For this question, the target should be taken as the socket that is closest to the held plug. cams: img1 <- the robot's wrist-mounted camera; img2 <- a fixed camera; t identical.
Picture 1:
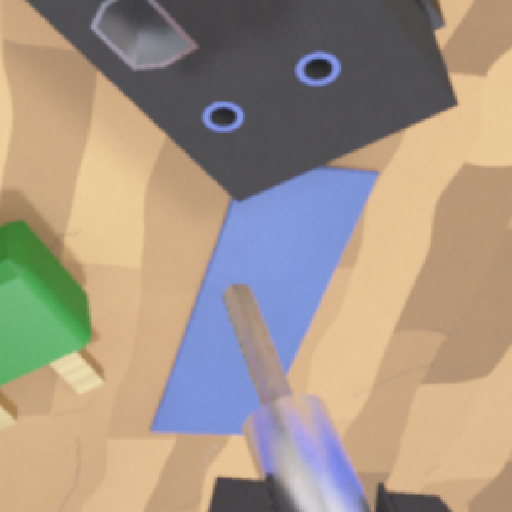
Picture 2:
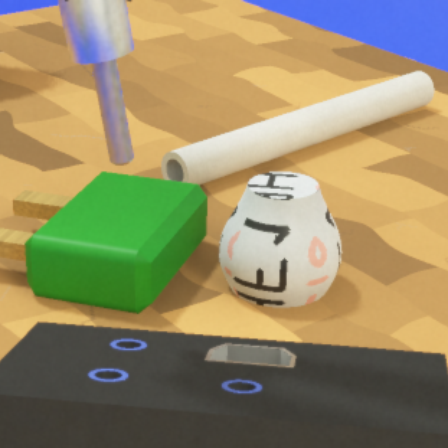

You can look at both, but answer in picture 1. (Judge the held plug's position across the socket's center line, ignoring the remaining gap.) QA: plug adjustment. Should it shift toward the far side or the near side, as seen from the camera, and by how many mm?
Near side, 2 mm
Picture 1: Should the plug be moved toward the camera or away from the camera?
toward the camera
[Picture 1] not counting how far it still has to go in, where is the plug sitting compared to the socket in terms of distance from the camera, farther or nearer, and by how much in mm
farther, 2 mm
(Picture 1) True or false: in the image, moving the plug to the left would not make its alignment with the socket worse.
True
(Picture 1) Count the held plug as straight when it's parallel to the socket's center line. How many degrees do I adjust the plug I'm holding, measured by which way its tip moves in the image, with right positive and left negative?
16°
